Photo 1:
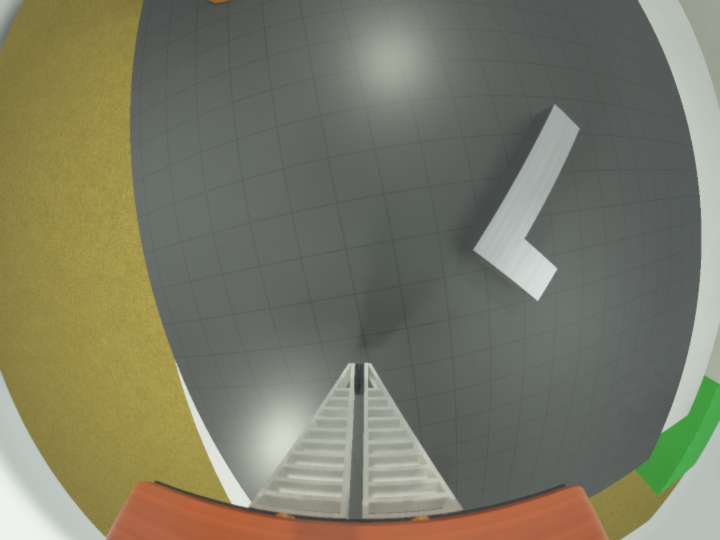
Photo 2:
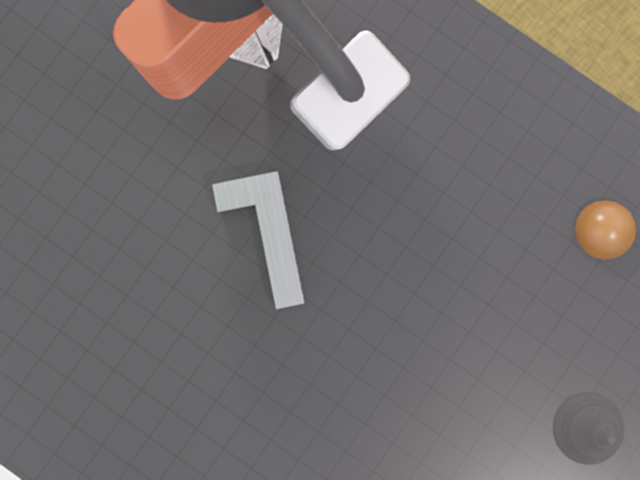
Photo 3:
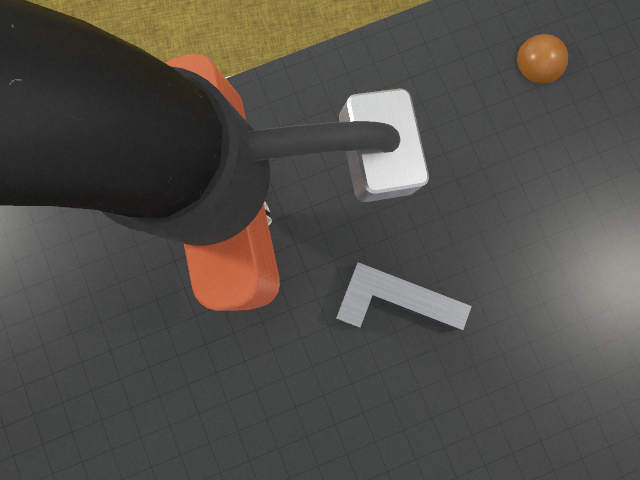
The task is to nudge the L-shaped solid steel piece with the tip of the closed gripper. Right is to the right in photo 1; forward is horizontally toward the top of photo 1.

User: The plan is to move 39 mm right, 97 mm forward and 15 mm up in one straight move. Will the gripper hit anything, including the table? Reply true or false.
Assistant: false

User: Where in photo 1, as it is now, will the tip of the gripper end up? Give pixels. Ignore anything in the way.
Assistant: [457, 157]

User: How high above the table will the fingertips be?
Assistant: 25 mm

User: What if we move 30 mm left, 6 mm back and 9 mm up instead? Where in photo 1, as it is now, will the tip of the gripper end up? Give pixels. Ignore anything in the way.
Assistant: [296, 386]
